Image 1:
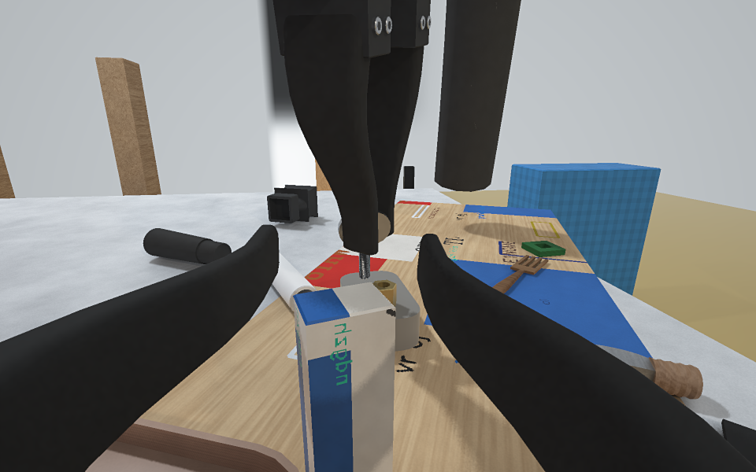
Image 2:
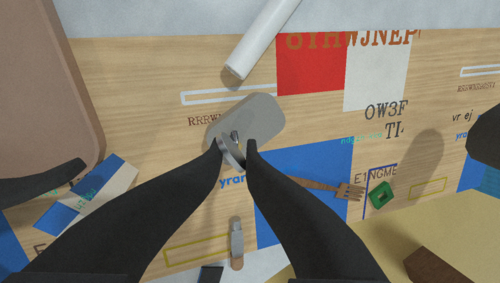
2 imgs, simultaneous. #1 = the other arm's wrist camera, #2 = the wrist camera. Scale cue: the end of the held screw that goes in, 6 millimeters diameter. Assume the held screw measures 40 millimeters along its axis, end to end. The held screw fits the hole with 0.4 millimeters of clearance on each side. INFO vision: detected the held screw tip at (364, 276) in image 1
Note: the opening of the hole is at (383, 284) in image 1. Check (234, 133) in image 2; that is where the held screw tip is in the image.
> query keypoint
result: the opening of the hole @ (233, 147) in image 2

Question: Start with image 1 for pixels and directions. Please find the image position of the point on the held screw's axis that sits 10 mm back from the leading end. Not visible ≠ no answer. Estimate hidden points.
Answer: (364, 261)
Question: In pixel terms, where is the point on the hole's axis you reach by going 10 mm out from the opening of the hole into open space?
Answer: (383, 267)
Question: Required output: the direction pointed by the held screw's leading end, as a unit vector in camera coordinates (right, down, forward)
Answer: [-0.01, 0.86, 0.51]
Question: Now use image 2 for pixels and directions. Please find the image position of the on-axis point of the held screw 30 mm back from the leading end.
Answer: (232, 152)
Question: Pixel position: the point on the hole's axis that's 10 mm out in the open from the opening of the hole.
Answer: (236, 152)
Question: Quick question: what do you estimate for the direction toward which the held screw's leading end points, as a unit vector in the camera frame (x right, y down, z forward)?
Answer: [-0.04, -0.38, 0.92]
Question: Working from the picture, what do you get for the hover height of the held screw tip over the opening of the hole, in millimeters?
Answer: 3 mm
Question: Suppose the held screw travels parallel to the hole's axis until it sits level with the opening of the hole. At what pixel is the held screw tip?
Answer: (233, 132)
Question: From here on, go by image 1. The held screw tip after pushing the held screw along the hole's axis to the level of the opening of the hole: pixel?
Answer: (364, 281)
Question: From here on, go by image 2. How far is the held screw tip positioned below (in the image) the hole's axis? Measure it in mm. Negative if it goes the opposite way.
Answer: -11
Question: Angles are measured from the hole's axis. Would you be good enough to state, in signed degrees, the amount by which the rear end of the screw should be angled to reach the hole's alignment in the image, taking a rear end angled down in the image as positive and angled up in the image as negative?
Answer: -6°
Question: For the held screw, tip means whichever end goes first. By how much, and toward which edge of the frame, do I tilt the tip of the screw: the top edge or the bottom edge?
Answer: 6° toward the bottom edge
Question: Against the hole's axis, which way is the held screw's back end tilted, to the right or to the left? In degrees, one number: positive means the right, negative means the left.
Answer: -13
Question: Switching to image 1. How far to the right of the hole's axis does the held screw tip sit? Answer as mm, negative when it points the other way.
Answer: -10
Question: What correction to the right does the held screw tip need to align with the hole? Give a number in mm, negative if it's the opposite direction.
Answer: 10
